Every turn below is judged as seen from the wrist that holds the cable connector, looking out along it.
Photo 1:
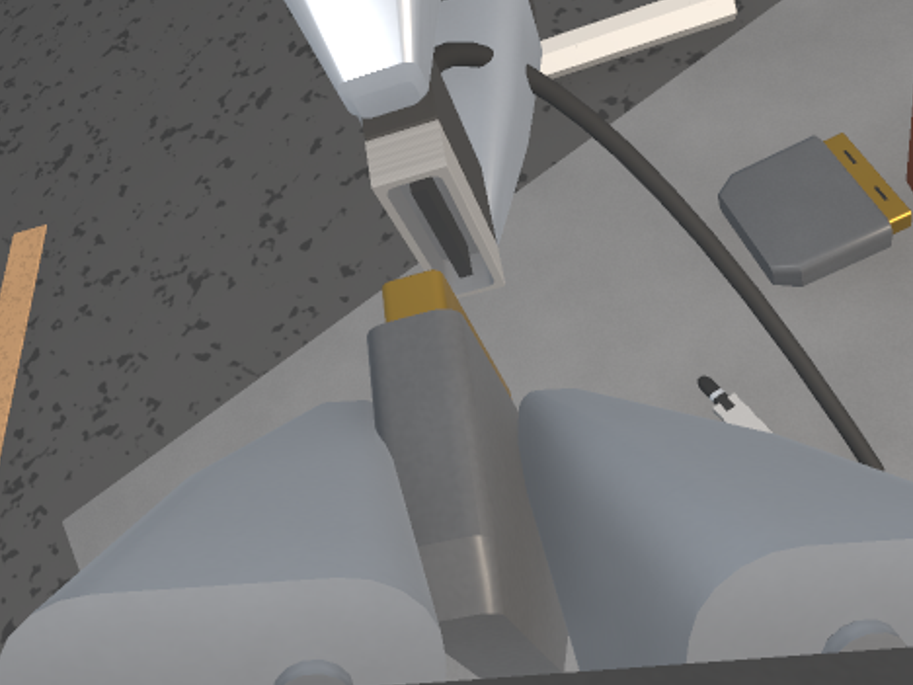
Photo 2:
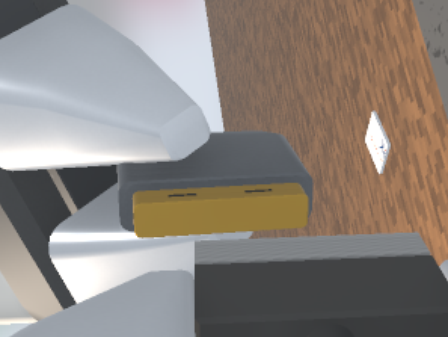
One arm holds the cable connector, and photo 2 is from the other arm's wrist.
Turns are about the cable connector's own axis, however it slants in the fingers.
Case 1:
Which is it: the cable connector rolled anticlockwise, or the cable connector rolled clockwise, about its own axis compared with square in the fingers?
Anticlockwise
